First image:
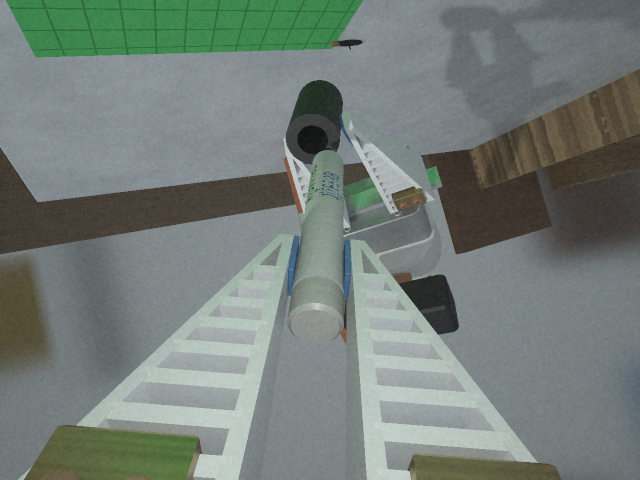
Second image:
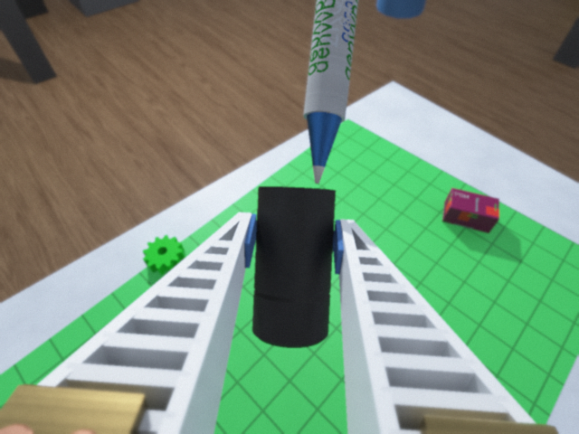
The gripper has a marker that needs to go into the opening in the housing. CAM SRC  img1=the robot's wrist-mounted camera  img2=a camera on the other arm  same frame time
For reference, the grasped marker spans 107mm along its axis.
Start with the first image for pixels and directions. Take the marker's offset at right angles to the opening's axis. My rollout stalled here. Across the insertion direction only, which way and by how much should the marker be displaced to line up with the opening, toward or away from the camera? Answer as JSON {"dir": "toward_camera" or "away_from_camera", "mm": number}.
{"dir": "toward_camera", "mm": 1}
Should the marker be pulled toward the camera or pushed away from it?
pulled
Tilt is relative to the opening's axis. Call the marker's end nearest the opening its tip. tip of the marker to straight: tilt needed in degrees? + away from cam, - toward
-6°
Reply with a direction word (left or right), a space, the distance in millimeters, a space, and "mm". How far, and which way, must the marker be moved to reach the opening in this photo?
left 8 mm
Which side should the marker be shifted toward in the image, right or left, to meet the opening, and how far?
Left, 8 mm
